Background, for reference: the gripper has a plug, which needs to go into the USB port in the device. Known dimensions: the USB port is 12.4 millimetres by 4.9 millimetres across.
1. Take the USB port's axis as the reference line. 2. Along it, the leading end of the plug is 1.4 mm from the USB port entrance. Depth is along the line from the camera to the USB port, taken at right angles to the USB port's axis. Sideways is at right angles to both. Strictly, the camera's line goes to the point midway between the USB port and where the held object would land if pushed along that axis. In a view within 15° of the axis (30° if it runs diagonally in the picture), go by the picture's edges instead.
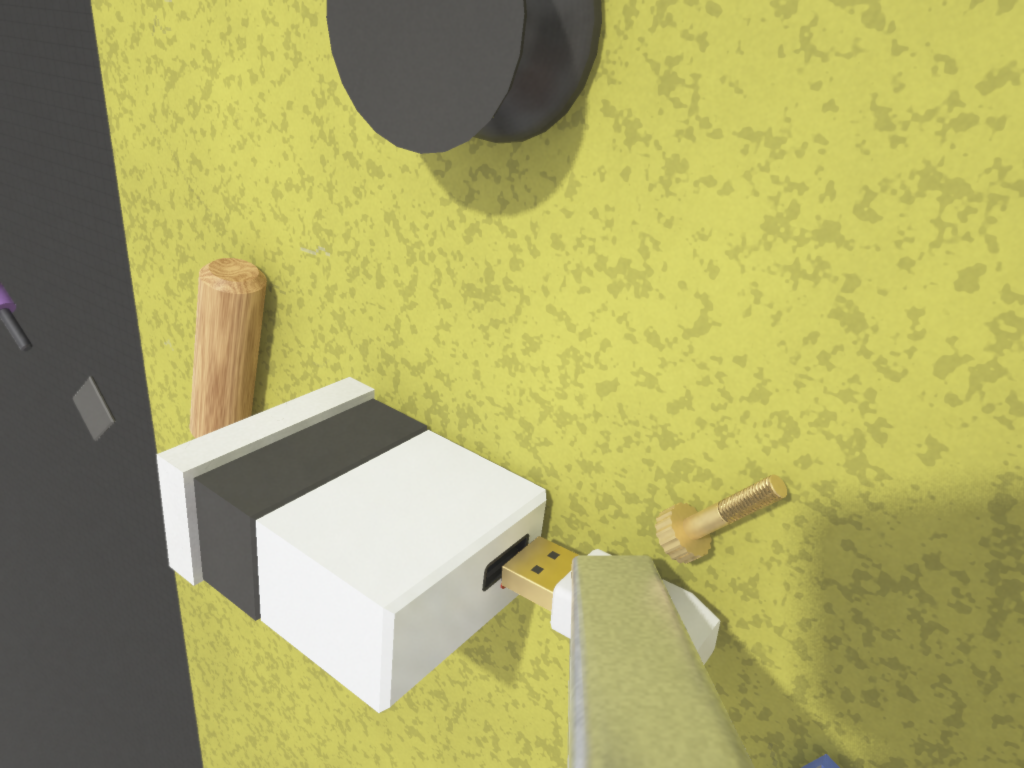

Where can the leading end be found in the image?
[520, 559]

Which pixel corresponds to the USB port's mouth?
[506, 561]

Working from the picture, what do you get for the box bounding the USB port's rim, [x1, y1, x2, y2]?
[484, 536, 526, 588]

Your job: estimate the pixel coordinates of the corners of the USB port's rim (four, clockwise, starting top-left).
[487, 567], [526, 536], [524, 556], [484, 588]

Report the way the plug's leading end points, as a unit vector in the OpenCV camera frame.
[-0.81, -0.29, 0.52]

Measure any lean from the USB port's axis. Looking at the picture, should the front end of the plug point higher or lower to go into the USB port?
higher

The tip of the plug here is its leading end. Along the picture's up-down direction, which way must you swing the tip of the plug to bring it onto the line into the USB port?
Upward

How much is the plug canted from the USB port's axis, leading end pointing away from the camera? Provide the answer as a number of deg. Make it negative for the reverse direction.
2

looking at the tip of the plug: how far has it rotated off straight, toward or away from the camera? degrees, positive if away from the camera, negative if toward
+2°

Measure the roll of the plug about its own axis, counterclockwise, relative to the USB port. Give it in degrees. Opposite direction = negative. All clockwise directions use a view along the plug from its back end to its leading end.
1

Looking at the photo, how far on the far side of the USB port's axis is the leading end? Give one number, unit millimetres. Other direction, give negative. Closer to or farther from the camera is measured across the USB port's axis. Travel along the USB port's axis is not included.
1.8
